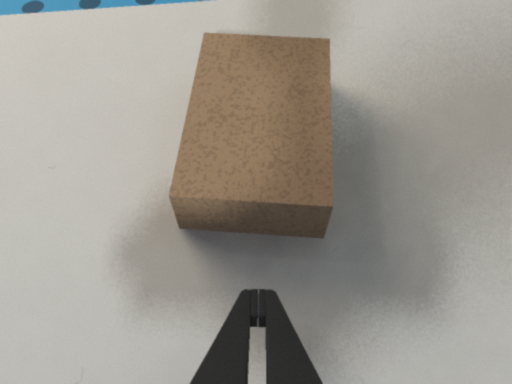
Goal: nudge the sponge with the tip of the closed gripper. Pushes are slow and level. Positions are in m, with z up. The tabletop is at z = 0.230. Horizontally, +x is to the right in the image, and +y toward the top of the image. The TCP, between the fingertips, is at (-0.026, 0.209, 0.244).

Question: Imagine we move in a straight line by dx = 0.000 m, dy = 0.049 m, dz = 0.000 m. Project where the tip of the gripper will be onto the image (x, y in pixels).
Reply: (258, 175)

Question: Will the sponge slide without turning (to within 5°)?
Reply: Yes.

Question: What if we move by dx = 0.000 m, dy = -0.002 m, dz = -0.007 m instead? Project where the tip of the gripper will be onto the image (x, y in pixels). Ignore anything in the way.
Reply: (258, 305)

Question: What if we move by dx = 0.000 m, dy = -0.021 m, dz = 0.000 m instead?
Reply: (258, 359)

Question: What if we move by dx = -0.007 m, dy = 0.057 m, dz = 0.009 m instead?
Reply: (239, 147)

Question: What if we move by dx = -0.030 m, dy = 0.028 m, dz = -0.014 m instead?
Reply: (183, 239)
